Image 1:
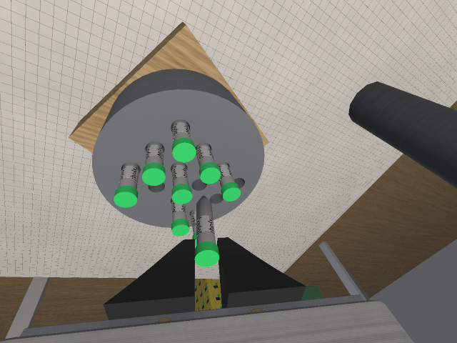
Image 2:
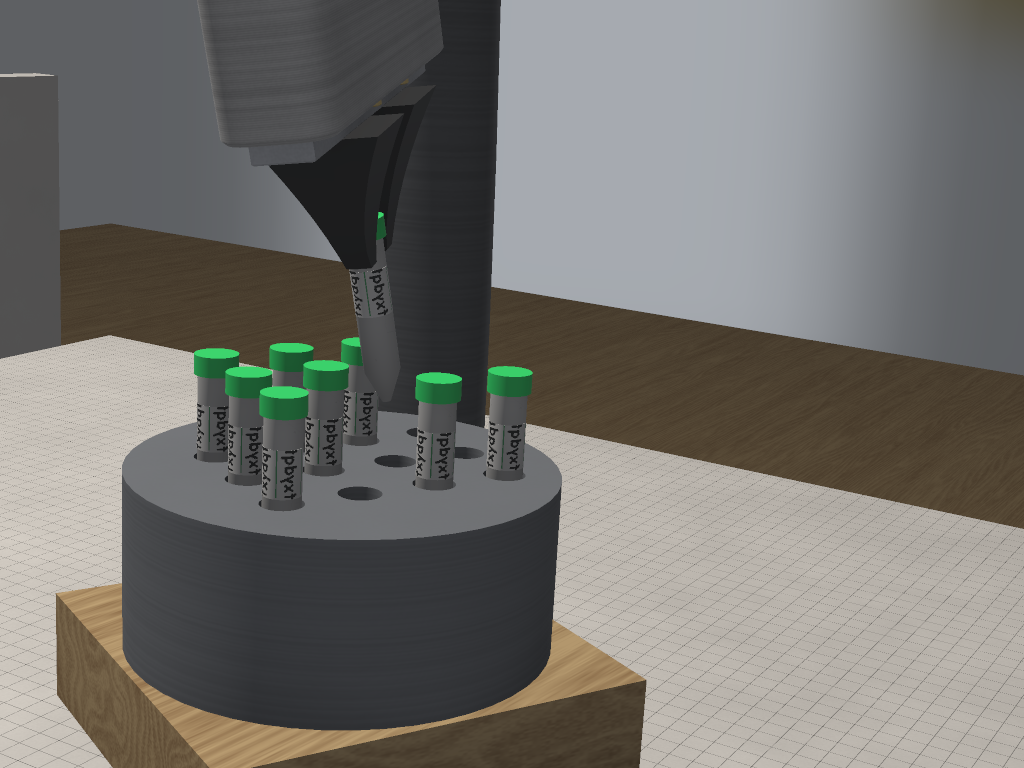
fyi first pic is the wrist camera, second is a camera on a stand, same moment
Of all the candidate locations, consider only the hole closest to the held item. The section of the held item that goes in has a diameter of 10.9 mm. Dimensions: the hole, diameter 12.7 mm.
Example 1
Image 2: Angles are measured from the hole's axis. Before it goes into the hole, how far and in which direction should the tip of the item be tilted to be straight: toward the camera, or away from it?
5.0° toward the camera
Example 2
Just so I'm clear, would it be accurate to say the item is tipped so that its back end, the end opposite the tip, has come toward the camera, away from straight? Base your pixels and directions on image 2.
Yes
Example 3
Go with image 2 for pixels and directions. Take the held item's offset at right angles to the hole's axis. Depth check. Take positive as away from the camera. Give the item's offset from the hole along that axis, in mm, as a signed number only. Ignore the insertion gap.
+1
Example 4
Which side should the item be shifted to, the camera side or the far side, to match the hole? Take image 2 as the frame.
The camera side, 1 mm.
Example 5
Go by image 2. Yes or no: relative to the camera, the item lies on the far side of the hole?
Yes
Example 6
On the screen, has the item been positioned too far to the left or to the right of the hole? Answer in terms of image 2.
It has been positioned too far to the left.
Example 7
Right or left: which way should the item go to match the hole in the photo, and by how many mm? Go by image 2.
Right, 3 mm
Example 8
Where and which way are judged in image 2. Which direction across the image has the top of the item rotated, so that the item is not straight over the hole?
Left
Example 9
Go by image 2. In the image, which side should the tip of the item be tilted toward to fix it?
Left
